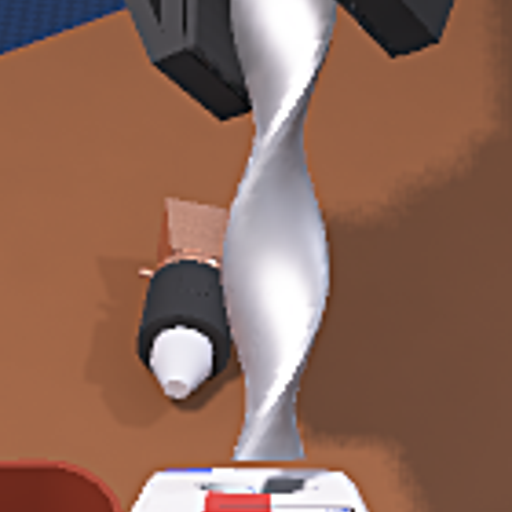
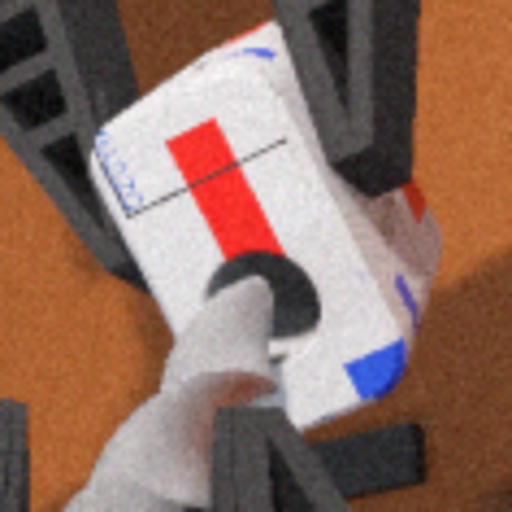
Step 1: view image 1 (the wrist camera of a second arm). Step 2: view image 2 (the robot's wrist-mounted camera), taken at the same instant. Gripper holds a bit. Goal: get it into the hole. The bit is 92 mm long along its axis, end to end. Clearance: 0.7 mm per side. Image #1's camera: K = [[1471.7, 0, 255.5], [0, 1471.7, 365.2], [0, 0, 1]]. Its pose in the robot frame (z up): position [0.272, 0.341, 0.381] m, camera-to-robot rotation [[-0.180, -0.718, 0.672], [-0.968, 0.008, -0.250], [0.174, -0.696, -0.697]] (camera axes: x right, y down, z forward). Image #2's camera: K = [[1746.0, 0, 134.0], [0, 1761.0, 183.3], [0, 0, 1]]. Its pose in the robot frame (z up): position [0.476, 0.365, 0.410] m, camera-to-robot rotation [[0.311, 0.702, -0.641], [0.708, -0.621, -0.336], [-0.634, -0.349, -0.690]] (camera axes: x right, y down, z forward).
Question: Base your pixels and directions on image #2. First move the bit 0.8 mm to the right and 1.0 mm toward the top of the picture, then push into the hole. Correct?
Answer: No. Swing the bit's tail end 3° toward the top of the picture, pivoting on its leading end. Then make that move, and guide it straight in.
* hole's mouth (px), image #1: (258, 485)
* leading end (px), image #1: (269, 458)
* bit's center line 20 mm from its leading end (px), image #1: (275, 269)
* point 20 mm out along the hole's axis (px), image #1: (259, 295)
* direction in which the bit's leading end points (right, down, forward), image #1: [-0.03, 1.00, 0.01]
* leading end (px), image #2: (249, 324)
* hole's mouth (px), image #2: (262, 309)
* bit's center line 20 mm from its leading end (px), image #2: (209, 395)
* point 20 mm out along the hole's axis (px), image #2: (224, 368)
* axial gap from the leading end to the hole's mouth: 2.8 mm
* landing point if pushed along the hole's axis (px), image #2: (254, 317)
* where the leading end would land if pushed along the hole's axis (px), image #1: (269, 484)

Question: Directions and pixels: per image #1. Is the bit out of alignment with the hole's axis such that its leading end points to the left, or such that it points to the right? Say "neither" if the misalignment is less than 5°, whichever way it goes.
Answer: neither

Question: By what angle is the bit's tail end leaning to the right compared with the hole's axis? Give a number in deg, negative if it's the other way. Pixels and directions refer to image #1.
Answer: 1
